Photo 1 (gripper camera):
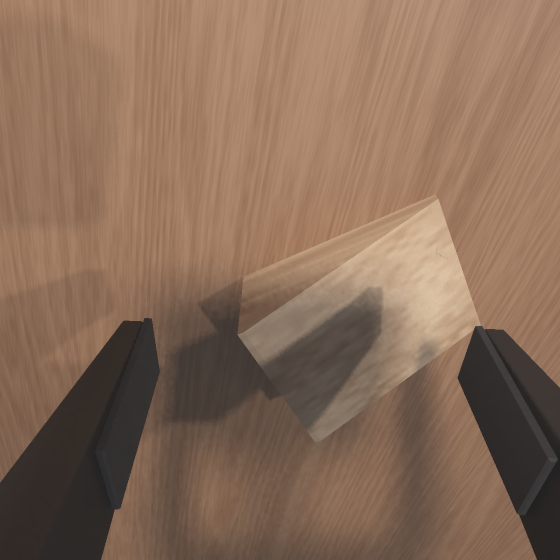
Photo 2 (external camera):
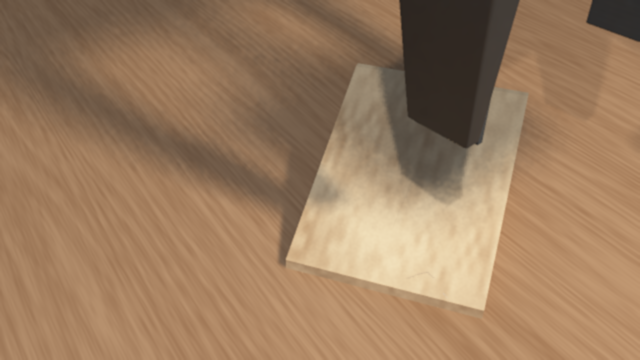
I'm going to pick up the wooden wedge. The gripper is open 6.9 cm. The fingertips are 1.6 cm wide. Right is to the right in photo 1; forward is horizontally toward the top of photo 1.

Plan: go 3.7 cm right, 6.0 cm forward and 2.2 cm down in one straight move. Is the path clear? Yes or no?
Yes
